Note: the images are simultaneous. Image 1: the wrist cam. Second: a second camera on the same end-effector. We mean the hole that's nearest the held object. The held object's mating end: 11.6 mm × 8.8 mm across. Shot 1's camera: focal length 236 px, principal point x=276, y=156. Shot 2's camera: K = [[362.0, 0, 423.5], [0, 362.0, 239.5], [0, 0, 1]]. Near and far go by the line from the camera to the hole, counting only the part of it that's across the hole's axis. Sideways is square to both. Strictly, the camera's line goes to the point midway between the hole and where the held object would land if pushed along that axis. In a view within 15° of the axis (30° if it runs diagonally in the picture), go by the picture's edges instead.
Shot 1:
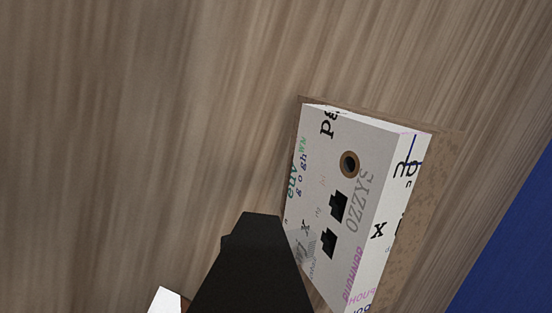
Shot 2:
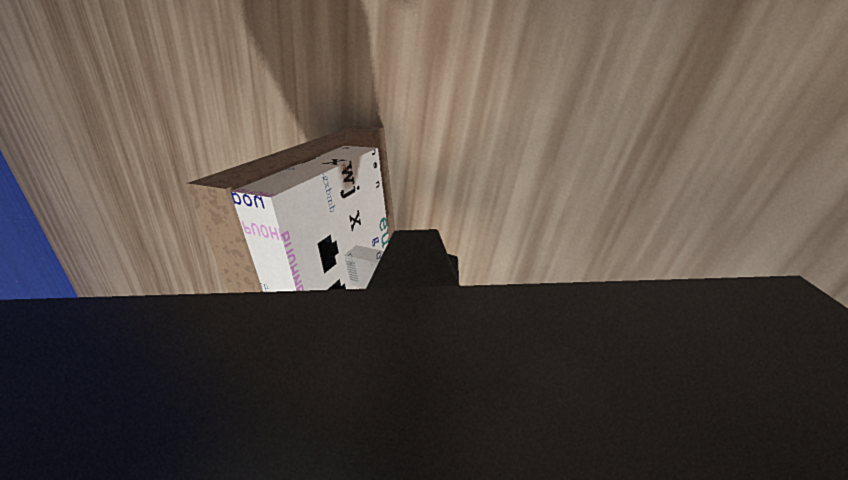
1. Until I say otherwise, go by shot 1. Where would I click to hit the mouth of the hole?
x=329, y=243
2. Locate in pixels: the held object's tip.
x=310, y=242
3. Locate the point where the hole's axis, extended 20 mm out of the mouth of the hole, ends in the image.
x=288, y=254
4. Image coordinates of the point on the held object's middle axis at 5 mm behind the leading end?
x=300, y=245
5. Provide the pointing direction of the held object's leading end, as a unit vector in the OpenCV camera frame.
[0.88, -0.05, 0.48]
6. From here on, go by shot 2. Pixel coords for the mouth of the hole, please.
x=327, y=254
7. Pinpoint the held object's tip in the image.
x=352, y=264
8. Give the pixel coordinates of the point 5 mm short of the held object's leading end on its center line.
x=365, y=267
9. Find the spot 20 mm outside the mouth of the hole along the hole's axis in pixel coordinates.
x=377, y=265
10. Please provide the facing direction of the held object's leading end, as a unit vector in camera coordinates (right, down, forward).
[-0.89, -0.17, 0.43]
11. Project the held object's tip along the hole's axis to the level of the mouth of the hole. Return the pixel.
x=329, y=259
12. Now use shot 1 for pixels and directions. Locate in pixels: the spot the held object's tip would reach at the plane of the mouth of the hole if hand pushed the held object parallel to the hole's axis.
x=329, y=238
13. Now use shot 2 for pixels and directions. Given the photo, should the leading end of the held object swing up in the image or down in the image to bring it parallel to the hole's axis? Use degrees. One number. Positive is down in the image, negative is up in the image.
1
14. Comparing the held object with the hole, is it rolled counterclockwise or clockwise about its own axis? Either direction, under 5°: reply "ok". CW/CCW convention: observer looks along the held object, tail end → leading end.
ok
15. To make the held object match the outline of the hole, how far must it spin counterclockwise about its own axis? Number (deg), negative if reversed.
-2
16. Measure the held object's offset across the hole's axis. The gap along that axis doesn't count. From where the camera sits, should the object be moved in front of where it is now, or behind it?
in front
